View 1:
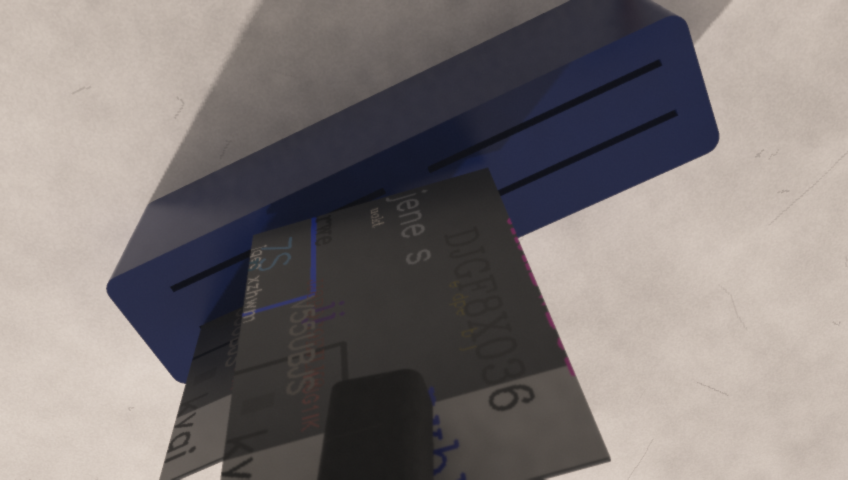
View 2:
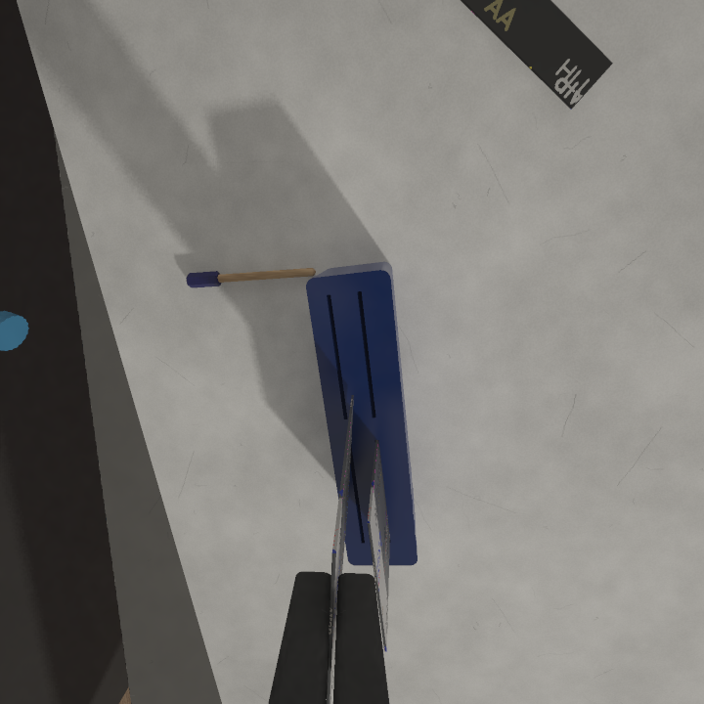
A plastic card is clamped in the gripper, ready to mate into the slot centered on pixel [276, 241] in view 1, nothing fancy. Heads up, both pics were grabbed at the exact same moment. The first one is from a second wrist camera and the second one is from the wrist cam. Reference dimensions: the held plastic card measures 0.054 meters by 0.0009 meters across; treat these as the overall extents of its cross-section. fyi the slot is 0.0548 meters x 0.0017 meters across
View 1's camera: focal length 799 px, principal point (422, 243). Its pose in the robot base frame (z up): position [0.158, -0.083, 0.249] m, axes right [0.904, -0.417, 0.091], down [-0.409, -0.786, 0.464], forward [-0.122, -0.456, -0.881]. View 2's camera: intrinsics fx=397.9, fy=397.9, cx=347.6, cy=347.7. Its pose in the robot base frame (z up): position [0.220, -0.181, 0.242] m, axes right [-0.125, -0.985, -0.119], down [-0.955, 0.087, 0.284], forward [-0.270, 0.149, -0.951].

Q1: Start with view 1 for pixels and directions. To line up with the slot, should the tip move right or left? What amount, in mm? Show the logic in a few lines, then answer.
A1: Tip at (370, 202), slot at (276, 241)
Gap along the axis ≈ 2.3 mm
Pushed straight in, it lands at (370, 198)
Its miss has a component of 91.9 px right
Scale that way ≈ 4.48 px/mm
Offset = 91.9 / 4.48 = 20.5 mm
=> 20.5 mm left

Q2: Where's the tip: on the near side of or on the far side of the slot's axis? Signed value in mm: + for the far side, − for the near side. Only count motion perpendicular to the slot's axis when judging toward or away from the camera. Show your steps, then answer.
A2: View 1: tip at (370, 202), slot at (276, 241)
View 2: tip at (349, 451), slot at (356, 494)
Let g be the gap along the axis, d the offset away from view 1's camera, and s the offset to the right in view 1
s ≈ 20.5 mm
In view 1 it looks -11.4 mm out along the axis: 0.47 g + 0.88 d - 0.11 s = -11.4
In view 2 it looks -5.7 mm across the axis (right is positive): 0.96 d + 0.27 s = -5.7
Solving: g = 2.5 mm, d = -11.7 mm
=> -11.7

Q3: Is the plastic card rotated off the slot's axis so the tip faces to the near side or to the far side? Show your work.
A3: If it were straight, the plastic card would be seen about 25° from end-on
It's seen about 28° from end-on
Its back end leans 28 - 25 = 3° to the far side, so its tip points to the near side
=> Near side

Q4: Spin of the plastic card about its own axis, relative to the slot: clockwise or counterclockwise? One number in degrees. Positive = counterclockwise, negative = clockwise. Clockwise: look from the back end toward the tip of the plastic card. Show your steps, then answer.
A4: Across its tip, its midline runs from (259, 234) to (482, 170)
Matched to the slot, that would run from (268, 249) to (476, 153)
So it's rolled about 10° clockwise
=> -10

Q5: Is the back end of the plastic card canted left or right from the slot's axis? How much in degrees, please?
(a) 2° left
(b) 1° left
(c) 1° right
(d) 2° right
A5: d

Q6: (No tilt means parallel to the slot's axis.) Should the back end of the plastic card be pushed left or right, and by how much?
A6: Left, 2°

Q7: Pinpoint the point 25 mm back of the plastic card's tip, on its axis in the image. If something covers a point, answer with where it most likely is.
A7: (377, 263)

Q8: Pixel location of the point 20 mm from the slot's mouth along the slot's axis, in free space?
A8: (269, 286)

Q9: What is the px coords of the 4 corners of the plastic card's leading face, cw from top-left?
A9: (259, 232), (481, 168), (482, 172), (260, 236)

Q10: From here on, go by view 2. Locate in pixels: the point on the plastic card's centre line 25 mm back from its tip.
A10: (346, 486)

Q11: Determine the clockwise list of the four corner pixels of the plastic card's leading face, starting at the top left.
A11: (351, 397), (353, 398), (348, 501), (346, 500)

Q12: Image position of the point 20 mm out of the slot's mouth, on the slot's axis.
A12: (351, 525)

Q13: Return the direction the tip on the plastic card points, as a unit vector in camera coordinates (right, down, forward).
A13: [0.06, -0.28, 0.96]

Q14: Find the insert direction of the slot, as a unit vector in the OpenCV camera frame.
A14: [0.12, -0.28, 0.95]

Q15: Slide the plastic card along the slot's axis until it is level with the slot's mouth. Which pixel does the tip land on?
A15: (350, 448)
